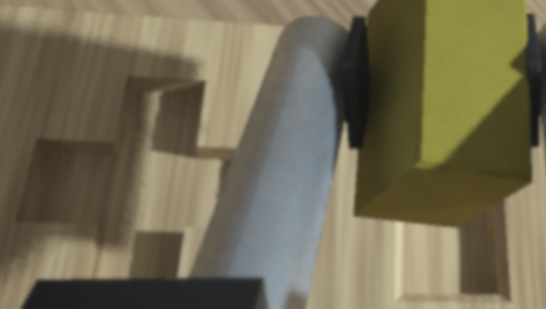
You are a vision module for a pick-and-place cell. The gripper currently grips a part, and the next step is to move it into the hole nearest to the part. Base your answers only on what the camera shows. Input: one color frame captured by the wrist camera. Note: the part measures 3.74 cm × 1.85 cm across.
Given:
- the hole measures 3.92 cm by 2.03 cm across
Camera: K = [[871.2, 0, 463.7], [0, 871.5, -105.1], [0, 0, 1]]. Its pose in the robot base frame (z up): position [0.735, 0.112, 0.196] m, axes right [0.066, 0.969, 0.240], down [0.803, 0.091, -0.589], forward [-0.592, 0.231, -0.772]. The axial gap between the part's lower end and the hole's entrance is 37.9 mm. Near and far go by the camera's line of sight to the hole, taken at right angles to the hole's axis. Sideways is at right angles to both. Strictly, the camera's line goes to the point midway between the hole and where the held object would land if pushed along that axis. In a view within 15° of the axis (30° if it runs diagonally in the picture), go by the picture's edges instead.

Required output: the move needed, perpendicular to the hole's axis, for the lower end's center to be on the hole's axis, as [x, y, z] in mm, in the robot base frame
[1.8, 16.6, 0.0]
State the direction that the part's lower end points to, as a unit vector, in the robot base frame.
[-0.06, -0.15, -0.99]
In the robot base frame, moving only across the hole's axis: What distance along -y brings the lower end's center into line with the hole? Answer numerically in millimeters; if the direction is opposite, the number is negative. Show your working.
Move right ≈ 15.0 mm, along [0.54, 0.84, 0.00]
Move farther from the camera ≈ 7.4 mm, along [-0.84, 0.54, 0.00]
y: 15.0 × 0.84 + 7.4 × 0.54 = 16.6 mm
Answer: -16.6
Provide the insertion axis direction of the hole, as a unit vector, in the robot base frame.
[0.00, 0.00, -1.00]
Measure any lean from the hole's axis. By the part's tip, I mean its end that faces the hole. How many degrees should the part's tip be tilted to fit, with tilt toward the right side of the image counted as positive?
9°
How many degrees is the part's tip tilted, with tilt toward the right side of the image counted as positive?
-9°
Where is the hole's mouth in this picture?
[450, 195]
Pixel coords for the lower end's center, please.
[408, 116]
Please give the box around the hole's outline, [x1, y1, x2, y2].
[404, 107, 501, 292]
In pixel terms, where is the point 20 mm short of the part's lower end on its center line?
[450, 76]
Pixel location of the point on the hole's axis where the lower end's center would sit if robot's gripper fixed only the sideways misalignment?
[497, 128]
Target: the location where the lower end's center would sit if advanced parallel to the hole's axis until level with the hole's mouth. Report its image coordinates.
[374, 186]
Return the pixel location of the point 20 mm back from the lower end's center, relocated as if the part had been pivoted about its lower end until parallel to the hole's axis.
[431, 68]
